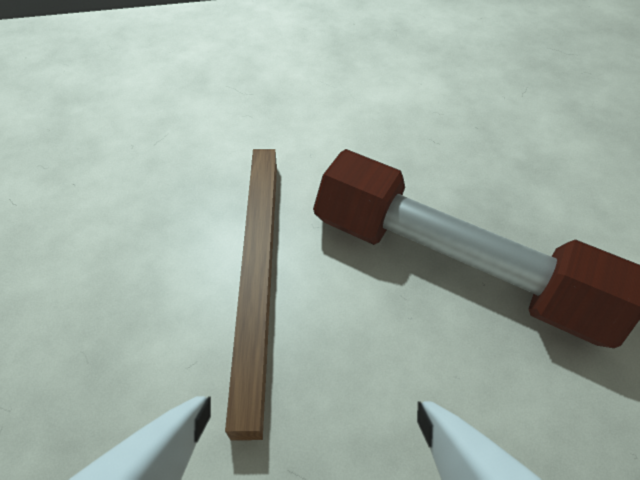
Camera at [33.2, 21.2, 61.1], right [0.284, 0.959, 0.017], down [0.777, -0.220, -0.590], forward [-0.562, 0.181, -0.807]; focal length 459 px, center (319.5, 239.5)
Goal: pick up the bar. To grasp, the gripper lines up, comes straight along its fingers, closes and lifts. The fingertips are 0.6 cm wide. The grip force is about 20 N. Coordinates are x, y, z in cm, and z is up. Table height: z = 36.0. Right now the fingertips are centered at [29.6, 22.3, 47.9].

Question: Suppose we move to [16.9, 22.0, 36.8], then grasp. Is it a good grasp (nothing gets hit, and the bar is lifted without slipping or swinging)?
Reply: Yes.

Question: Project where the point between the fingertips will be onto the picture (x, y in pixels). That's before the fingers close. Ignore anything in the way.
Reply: [251, 263]
